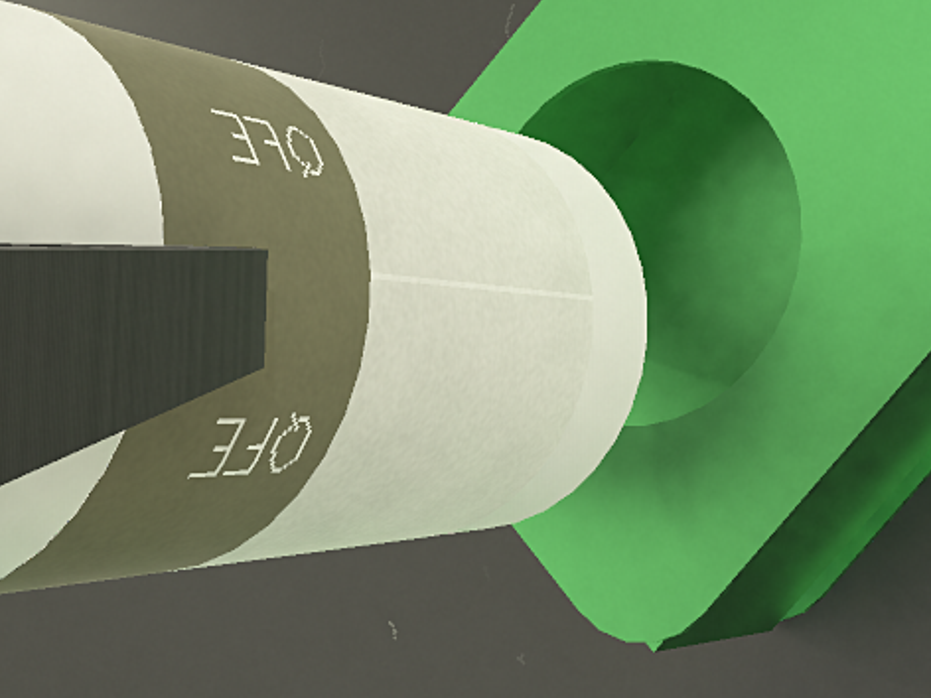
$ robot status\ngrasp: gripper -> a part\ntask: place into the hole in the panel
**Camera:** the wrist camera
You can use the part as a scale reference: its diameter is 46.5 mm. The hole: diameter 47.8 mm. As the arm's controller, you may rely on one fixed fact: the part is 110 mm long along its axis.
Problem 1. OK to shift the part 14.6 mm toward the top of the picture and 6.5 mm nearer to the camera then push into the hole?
Not yet. Swing the part's tail end 3° toward the top of the picture, pivoting on its leading end. Then make that move, and guide it straight in.
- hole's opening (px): (632, 237)
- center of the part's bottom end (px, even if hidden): (484, 325)
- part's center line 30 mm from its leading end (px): (327, 315)
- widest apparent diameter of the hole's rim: 368 px
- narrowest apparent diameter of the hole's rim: 318 px
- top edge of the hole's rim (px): (671, 61)
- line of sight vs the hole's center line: 29°
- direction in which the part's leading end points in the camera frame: [0.44, 0.21, 0.87]
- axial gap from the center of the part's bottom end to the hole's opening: 19.4 mm
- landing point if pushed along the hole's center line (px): (564, 339)
